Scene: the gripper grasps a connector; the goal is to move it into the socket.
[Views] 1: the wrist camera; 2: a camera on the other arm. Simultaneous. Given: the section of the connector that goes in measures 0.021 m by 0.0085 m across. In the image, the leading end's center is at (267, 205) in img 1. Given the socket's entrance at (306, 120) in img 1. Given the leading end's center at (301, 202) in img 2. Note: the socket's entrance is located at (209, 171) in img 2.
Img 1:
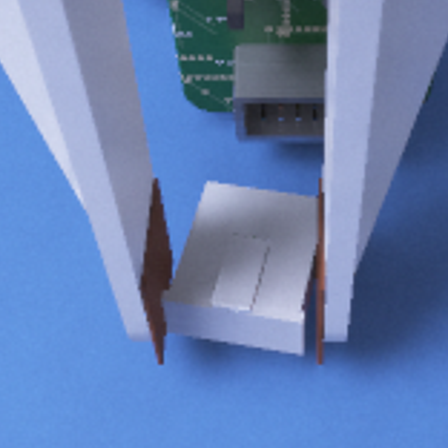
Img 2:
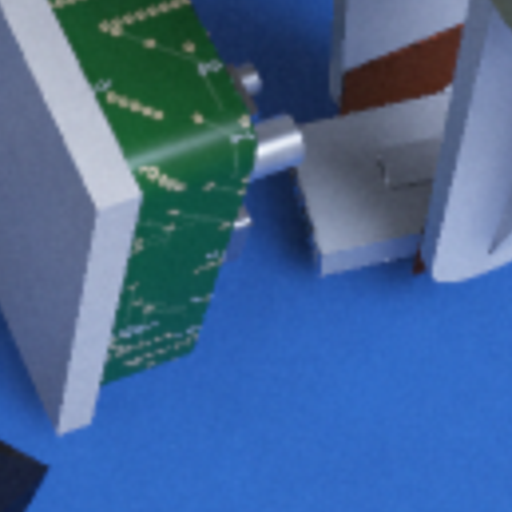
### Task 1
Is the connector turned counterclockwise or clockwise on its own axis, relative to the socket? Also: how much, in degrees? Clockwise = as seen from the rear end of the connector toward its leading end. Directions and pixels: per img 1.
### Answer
counterclockwise, 1°
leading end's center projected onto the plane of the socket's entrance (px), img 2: (221, 230)

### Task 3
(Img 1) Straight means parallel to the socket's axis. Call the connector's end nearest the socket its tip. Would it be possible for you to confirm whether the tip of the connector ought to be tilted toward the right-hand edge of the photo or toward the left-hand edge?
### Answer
It ought to be tilted toward the left-hand edge.

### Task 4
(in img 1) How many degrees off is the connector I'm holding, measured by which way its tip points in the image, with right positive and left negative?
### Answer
11°

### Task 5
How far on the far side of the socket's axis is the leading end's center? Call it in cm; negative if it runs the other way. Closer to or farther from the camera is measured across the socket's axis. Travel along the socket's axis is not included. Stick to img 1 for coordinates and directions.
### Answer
0.70

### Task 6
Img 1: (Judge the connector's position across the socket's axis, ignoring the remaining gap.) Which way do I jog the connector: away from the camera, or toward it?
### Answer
toward
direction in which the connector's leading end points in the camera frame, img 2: [-0.97, 0.22, 0.08]
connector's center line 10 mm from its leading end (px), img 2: (367, 187)

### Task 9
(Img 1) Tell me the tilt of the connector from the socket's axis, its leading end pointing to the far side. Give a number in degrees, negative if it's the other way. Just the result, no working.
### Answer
9

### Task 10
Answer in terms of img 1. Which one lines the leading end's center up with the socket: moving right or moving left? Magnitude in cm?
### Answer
right, 0.67 cm

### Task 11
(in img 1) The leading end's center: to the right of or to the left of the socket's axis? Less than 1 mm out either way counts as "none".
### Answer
left
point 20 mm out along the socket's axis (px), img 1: (306, 218)
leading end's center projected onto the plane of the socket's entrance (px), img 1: (268, 144)
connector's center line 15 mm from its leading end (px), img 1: (248, 272)
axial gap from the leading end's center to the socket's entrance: 1.31 cm
